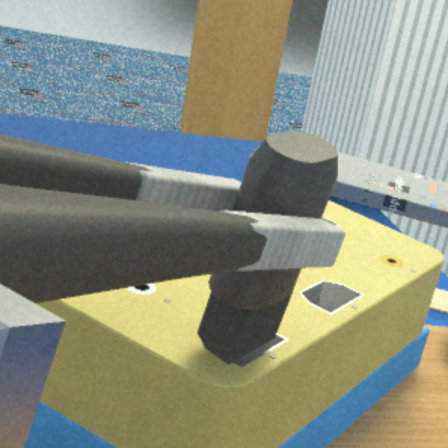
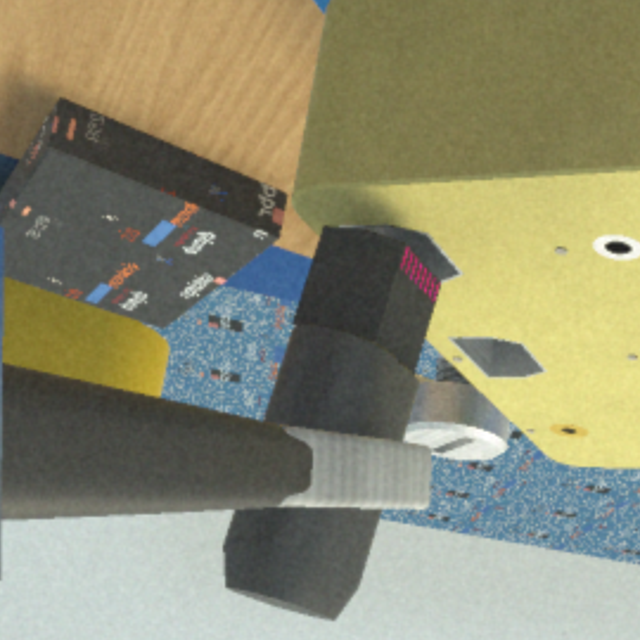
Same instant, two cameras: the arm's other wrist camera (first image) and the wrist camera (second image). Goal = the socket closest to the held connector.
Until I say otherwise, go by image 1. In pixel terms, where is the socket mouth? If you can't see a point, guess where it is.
[244, 341]

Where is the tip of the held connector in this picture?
[233, 338]

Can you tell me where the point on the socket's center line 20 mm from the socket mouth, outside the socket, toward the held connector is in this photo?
[257, 277]

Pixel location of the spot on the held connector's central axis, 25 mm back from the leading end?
[261, 261]

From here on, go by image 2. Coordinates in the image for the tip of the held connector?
[388, 258]

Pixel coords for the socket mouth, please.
[406, 255]

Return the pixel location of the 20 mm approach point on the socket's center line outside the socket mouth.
[388, 368]

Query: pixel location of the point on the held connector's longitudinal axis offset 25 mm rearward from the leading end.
[344, 402]

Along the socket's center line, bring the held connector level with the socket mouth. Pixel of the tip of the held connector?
[392, 239]

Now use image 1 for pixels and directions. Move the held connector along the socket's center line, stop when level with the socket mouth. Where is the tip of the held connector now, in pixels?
[231, 348]

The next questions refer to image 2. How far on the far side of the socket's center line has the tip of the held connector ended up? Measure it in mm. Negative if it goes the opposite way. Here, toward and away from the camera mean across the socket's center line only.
-5

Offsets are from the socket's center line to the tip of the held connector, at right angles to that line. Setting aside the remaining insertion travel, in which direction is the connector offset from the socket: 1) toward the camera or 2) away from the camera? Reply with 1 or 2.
1

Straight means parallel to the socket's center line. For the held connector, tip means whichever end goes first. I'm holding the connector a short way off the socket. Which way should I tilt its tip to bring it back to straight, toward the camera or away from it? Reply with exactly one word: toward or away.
away

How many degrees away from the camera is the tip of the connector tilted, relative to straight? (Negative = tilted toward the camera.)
-4°

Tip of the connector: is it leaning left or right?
Right.

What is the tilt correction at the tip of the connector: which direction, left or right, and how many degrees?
Left, 7°

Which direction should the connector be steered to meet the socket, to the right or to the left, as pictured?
It should be steered to the right.

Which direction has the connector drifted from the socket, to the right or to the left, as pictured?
It has drifted to the left.

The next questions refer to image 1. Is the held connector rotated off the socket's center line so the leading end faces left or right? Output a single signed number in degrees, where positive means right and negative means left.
-7

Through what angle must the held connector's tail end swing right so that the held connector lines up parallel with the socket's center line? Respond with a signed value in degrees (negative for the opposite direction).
-7
